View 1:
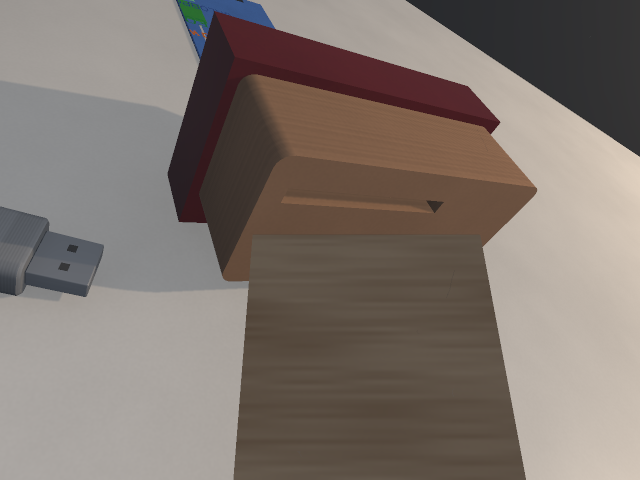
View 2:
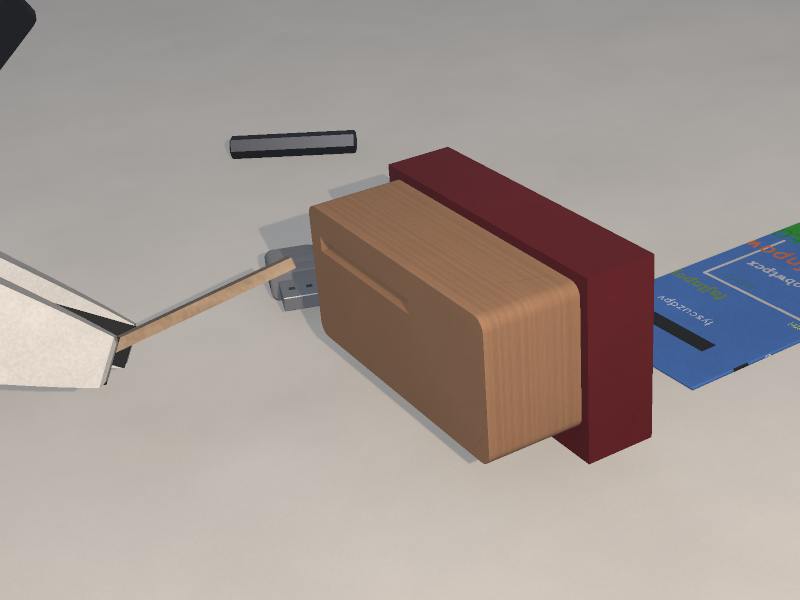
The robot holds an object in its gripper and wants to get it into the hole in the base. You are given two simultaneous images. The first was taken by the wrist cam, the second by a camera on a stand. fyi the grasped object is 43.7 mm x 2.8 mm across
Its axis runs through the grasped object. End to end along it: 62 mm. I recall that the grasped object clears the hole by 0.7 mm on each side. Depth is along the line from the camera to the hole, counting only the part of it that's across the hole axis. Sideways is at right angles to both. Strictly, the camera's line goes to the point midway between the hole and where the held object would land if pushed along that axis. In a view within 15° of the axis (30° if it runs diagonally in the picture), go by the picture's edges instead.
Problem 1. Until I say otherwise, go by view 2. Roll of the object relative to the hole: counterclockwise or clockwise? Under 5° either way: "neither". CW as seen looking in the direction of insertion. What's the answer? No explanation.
counterclockwise
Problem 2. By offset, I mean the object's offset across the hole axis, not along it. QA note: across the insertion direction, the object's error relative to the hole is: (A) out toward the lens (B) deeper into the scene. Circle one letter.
B
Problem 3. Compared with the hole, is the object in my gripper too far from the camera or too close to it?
It's too far from the camera.
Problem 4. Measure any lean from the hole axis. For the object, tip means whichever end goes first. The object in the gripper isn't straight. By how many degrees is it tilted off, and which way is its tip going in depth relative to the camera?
20°, tip toward the camera
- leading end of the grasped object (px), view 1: x=365, y=237
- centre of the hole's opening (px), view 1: x=370, y=202
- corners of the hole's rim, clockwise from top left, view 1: x=288, y=188, x=444, y=201, x=434, y=213, x=280, y=203
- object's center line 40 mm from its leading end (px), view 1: x=377, y=465
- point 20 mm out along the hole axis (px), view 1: x=410, y=271
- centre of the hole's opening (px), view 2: x=362, y=273
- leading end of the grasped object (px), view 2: x=291, y=261
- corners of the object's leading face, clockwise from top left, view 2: x=287, y=255, x=291, y=257, x=296, y=267, x=291, y=265
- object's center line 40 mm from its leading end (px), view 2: x=148, y=328
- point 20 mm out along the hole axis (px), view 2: x=292, y=297
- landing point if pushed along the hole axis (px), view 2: x=340, y=245
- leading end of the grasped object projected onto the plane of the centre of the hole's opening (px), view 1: x=339, y=186
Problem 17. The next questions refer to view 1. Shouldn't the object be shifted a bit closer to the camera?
No
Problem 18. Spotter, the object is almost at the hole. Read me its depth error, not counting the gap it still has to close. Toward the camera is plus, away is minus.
+10.8 mm
